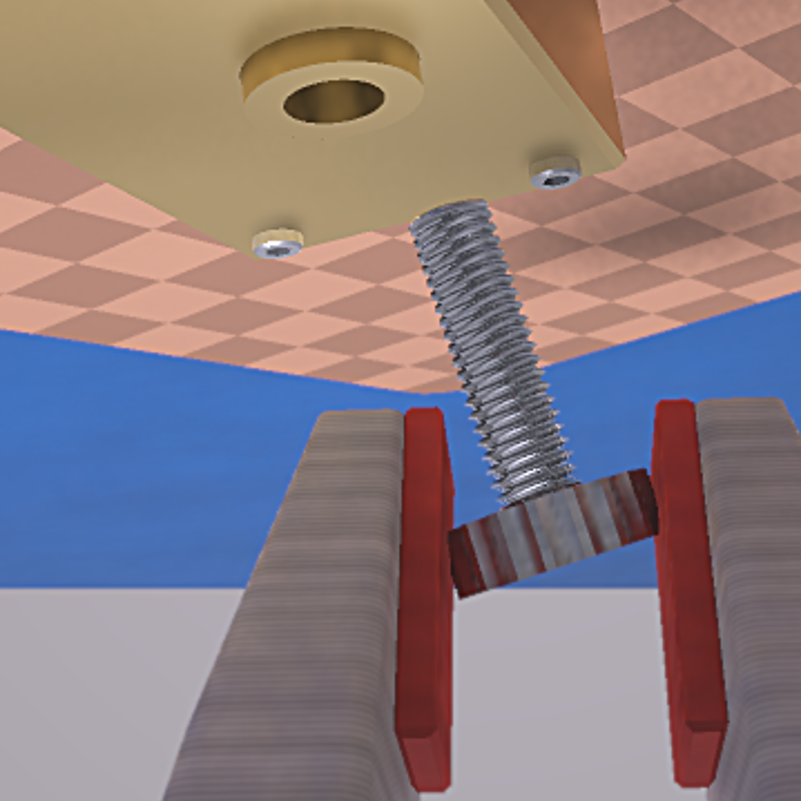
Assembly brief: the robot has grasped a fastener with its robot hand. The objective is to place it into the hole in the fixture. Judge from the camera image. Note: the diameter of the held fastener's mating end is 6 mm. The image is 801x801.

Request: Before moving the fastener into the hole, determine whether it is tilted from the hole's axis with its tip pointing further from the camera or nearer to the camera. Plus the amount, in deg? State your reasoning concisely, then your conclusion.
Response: If it were straight, the fastener would be seen about 70° from end-on
It's seen about 75° from end-on
Its tail end leans 75 - 70 = 5° further from the camera, so its tip points nearer to the camera
Answer: Nearer, 5°
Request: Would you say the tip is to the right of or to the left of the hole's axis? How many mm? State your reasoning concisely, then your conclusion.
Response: Tip at (447, 214), hole at (334, 102)
Gap along the axis ≈ 9.6 mm
Pushed straight in, it lands at (429, 87)
Its miss has a component of 96.4 px to the right
Scale that way ≈ 14.1 px/mm
Offset = 96.4 / 14.1 = 6.8 mm
Answer: Right, 6.8 mm
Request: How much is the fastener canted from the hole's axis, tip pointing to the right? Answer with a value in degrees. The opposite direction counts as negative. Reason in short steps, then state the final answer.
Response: Tip at (447, 214)
20 mm back along its center line: (539, 492)
If it were straight, that would be at (489, 501)
The difference has a component of 52.5 px to the right
At about 15.23 px/mm, that's 52.5 / 15.23 = 3.4 mm
Its tail end leans asin(3.4 / 20) = 10° that way, so its tip points to the left
Answer: -10
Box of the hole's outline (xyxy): [283, 79, 385, 123]
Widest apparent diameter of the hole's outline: 102 px
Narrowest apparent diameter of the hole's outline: 43 px
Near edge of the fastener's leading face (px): (448, 202)
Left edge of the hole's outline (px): (283, 108)
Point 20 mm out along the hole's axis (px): (367, 374)
